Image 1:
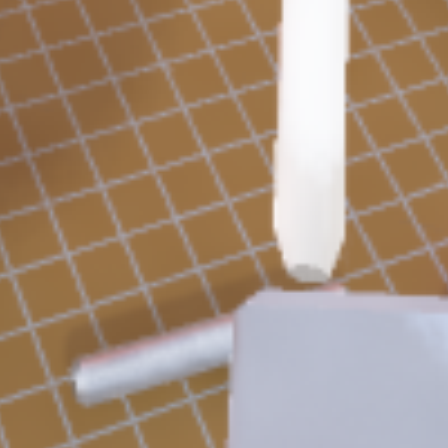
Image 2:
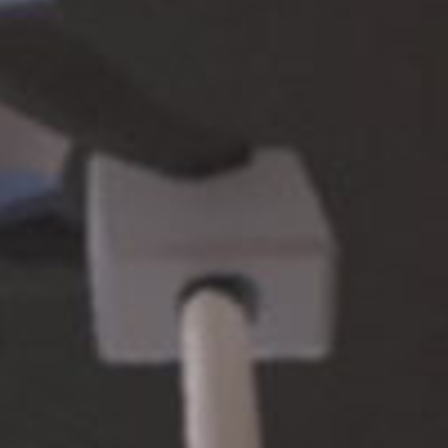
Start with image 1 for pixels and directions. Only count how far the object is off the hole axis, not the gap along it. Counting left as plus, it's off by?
3.6 mm

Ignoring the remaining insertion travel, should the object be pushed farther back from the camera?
Yes.

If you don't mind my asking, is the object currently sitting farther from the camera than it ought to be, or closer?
closer

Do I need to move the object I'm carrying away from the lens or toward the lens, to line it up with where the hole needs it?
I need to move it away from the lens.

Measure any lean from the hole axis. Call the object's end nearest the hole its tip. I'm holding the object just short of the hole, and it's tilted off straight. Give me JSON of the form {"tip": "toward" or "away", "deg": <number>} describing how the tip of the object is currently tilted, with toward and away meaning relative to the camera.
{"tip": "away", "deg": 4}

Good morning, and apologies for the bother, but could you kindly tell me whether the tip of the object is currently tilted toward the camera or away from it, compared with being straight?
Away
